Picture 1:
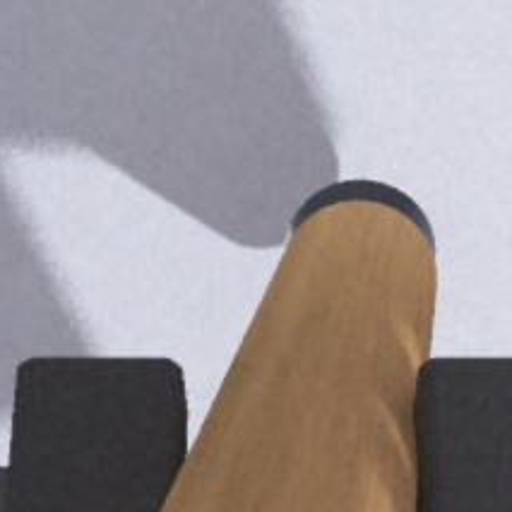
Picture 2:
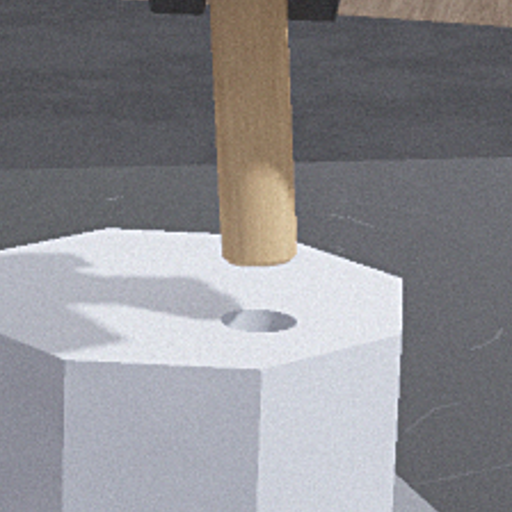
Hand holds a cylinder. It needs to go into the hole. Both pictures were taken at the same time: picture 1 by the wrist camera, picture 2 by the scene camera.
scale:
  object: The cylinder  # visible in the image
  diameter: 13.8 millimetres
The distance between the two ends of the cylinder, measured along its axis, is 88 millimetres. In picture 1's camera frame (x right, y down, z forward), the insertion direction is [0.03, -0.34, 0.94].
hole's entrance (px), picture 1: (360, 252)
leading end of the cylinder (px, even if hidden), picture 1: (359, 275)
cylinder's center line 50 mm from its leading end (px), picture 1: (304, 473)
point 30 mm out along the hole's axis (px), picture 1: (360, 371)
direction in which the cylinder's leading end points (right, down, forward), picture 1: [0.10, -0.26, 0.96]
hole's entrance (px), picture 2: (258, 320)
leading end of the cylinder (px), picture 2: (259, 260)
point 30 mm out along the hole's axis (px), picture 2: (264, 164)
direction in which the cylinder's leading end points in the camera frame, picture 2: [0.02, 0.96, 0.27]
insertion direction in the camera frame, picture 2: [-0.06, 0.94, 0.34]
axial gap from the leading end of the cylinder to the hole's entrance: 11 mm
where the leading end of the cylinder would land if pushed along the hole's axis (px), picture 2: (257, 318)
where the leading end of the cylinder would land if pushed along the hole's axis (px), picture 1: (359, 236)
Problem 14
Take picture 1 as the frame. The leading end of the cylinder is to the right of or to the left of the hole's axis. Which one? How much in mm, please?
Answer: 0 mm
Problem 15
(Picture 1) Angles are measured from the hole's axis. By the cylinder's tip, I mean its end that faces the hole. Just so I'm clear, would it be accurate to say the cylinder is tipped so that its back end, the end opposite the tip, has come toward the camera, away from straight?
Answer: Yes
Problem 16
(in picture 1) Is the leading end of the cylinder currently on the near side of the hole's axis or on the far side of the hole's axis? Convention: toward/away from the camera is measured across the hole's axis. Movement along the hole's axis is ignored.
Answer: near side
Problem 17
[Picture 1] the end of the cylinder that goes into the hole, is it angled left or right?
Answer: right
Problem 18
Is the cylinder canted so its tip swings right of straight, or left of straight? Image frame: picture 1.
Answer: Right
